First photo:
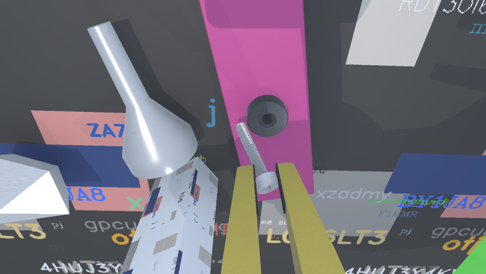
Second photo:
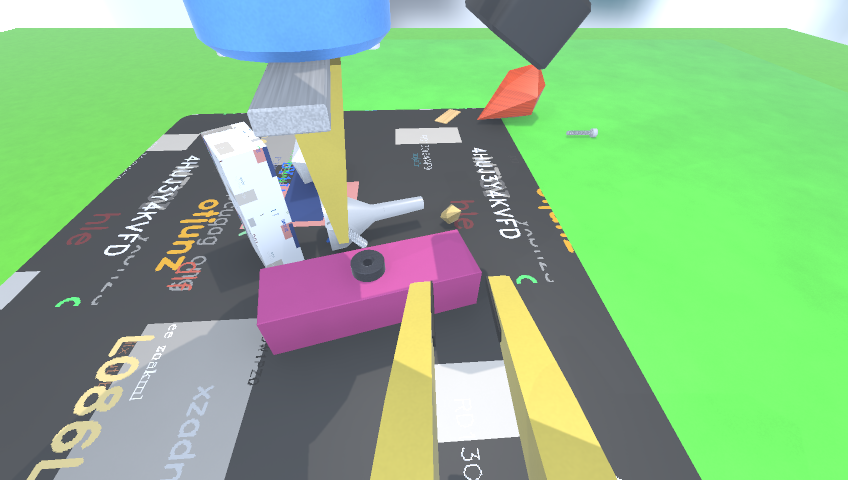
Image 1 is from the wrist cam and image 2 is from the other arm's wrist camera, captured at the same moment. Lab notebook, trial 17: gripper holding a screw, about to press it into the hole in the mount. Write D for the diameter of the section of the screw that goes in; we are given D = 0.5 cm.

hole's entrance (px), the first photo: [267, 120]
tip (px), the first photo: [240, 125]
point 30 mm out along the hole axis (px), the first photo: [275, 162]
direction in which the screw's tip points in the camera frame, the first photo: [-0.35, -0.79, 0.51]
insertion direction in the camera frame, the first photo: [0.00, -0.55, 0.84]
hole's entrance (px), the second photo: [367, 261]
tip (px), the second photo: [364, 244]
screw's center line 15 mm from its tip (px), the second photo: [350, 234]
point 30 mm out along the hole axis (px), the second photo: [360, 219]
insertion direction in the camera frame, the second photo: [-0.01, 0.73, 0.68]
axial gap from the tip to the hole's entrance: 1.3 mm
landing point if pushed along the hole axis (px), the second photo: [364, 245]
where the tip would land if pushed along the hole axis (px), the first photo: [240, 124]

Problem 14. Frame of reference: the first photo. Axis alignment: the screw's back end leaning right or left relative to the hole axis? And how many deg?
right, 17°

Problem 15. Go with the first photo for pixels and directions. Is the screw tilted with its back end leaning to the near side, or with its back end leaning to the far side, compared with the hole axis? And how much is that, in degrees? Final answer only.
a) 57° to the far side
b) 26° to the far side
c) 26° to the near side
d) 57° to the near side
b

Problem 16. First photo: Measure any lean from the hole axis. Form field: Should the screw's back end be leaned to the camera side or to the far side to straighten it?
The back end should be leaned 26° to the camera side.

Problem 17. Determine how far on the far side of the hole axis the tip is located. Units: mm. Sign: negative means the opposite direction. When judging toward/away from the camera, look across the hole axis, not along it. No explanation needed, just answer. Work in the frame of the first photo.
+0.5

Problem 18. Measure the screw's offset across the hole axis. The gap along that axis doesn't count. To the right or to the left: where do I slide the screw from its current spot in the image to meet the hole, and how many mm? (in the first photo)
To the right, 12.6 mm

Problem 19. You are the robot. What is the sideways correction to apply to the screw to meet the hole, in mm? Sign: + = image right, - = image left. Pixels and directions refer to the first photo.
+12.6 mm
